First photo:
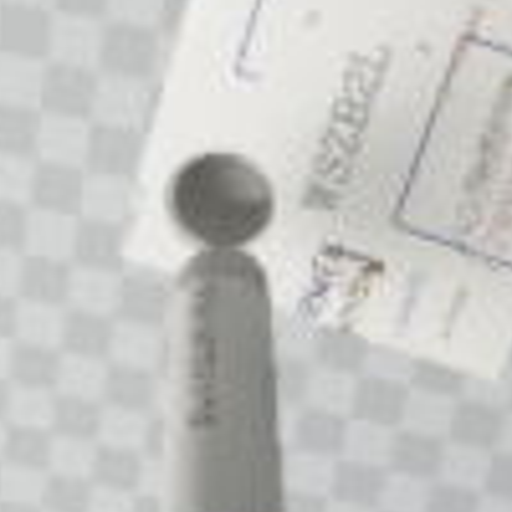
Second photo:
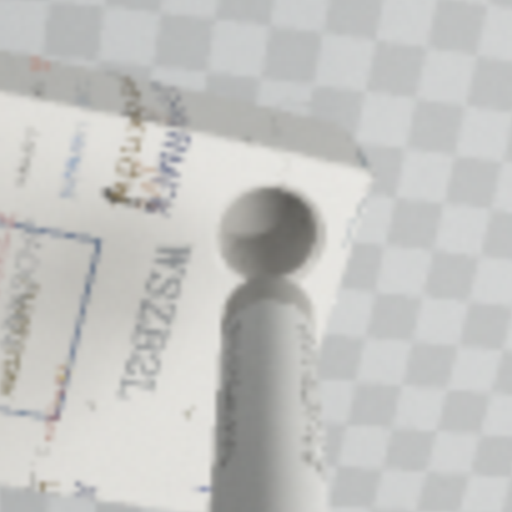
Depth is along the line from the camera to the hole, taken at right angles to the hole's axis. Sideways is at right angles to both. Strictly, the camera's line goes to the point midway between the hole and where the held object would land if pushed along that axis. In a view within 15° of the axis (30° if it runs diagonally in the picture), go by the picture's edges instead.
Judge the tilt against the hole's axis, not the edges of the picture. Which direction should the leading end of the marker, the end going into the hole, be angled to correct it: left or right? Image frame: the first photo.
right

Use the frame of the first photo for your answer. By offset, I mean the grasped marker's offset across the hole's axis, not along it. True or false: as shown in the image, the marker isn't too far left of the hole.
True

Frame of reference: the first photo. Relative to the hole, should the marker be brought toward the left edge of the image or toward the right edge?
It should be brought toward the left edge.
